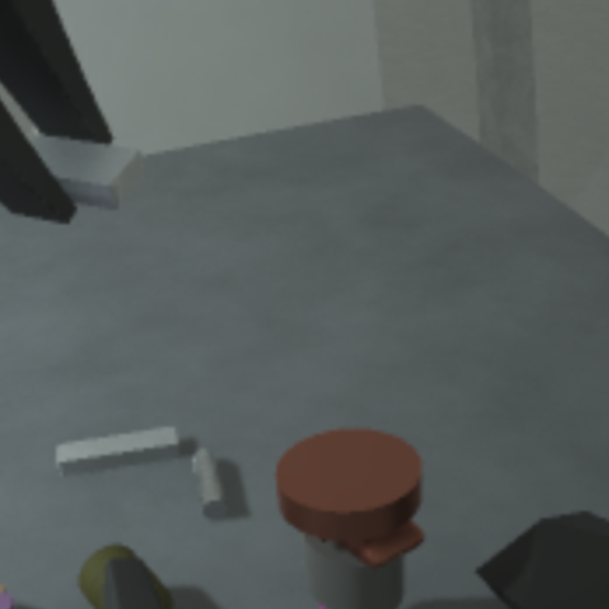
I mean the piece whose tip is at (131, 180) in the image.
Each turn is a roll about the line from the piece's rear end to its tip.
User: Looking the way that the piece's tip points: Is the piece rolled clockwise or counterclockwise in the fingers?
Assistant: counterclockwise
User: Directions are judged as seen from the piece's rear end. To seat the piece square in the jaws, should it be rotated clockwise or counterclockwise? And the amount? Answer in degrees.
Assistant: 19.7 degrees clockwise
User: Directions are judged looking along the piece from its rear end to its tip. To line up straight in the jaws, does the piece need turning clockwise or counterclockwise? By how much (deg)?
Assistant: 19.7 degrees clockwise
